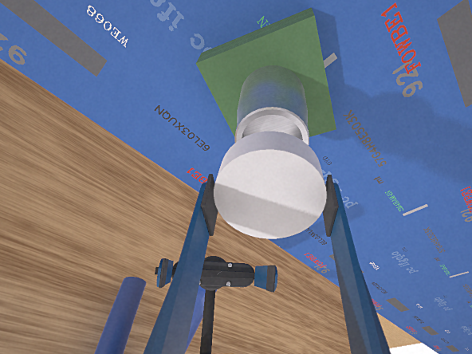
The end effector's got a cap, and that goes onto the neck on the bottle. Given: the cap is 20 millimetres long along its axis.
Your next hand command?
Tilt the cap's tail end 8 degrees away from the camera, pivoting on its leading end. Shift the cap 0.5 mm right and 8.3 mm away from the camera. Then push it straight on.
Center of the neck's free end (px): [272, 143]
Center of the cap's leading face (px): [270, 178]
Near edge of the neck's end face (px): [272, 109]
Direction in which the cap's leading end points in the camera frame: [0.02, -0.63, 0.77]
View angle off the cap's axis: 34 degrees
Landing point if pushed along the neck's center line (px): [271, 132]
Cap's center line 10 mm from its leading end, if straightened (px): [270, 190]
